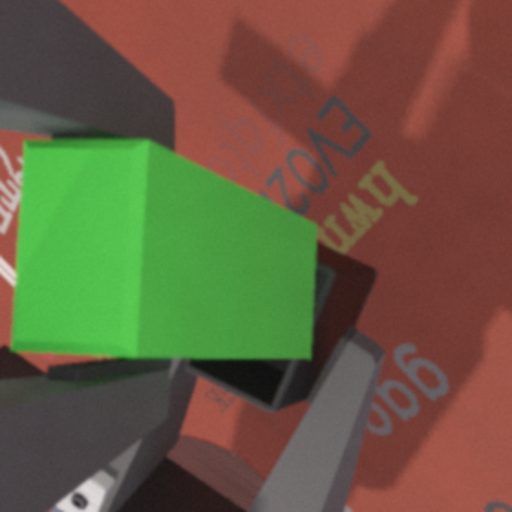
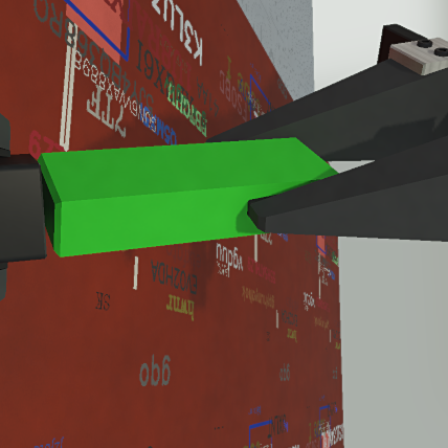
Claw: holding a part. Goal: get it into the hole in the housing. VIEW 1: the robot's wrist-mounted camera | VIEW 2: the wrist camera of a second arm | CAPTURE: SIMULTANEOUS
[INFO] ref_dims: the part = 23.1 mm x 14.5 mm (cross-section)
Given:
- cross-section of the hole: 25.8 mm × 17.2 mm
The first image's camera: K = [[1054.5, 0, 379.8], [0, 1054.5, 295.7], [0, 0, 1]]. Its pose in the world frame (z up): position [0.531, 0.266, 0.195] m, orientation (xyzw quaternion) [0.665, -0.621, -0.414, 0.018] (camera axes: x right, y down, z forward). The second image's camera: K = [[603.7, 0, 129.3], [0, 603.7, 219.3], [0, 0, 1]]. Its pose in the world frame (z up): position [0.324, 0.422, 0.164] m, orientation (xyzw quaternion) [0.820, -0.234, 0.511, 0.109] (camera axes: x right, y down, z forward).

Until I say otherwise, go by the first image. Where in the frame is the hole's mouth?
(257, 320)

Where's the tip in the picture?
(275, 290)

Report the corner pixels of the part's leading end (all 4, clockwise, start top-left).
(245, 230), (311, 232), (305, 351), (239, 348)

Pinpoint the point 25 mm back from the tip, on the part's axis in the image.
(227, 279)

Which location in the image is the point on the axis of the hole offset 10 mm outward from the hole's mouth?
(236, 322)

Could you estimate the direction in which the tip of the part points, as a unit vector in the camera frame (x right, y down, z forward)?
[0.19, 0.06, 0.98]

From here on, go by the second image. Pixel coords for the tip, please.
(45, 203)

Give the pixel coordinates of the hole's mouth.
(38, 202)

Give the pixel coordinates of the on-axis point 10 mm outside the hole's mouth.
(83, 198)

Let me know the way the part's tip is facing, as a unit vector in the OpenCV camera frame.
[-0.95, 0.09, -0.30]

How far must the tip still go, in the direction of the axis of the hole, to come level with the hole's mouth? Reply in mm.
2.0 mm

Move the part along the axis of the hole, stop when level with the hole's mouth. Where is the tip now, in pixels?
(36, 204)

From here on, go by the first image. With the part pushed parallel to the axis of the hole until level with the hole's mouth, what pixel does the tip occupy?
(279, 290)

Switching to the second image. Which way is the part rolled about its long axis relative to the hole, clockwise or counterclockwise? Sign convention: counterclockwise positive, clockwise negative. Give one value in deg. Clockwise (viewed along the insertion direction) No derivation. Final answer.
22.6

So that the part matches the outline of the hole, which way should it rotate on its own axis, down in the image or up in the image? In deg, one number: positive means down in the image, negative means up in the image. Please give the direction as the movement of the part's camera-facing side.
-22.6

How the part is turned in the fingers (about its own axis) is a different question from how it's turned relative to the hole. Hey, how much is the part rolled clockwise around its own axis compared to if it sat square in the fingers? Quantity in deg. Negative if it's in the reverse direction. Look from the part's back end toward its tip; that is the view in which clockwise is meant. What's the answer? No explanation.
0.1

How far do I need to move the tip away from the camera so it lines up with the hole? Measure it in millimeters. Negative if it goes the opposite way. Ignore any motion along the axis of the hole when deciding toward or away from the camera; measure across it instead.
-6.7

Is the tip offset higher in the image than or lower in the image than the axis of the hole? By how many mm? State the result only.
0.5 mm lower

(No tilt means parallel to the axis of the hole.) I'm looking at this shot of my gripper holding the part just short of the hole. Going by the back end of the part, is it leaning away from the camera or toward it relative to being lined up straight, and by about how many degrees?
Away from the camera, 5.1°

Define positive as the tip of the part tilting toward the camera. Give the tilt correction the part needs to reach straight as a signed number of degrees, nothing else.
-5.1

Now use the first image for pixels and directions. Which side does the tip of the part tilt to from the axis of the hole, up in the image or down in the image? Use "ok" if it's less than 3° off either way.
Down
